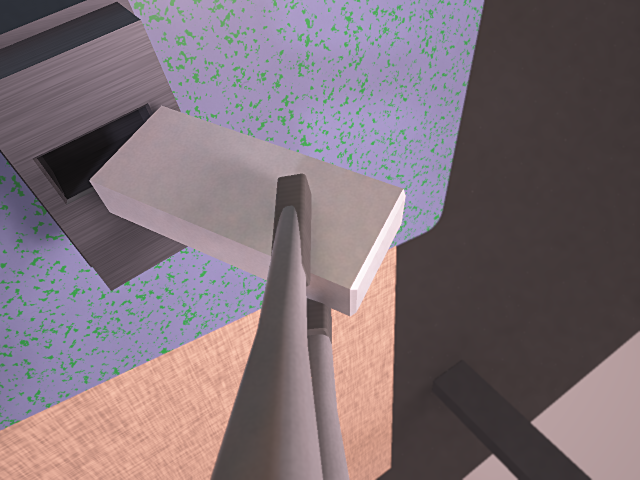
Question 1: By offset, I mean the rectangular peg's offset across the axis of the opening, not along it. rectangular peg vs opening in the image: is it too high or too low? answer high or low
high

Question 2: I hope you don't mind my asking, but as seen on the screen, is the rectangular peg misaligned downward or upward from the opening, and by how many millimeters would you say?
Upward, 2 mm

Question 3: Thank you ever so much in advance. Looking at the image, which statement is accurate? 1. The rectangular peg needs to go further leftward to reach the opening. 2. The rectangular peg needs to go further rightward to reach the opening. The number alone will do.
1

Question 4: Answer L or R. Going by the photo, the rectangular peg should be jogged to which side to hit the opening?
L

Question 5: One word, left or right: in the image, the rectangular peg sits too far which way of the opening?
right

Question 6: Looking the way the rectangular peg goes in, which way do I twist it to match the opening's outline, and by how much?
Clockwise, 2°

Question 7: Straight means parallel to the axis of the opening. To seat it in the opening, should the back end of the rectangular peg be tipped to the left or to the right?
left
